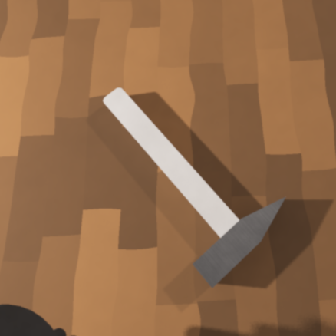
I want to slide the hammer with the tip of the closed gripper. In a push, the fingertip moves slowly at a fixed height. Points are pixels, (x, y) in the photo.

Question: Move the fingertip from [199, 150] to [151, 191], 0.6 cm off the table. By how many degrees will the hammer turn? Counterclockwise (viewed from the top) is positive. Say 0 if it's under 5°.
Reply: 30
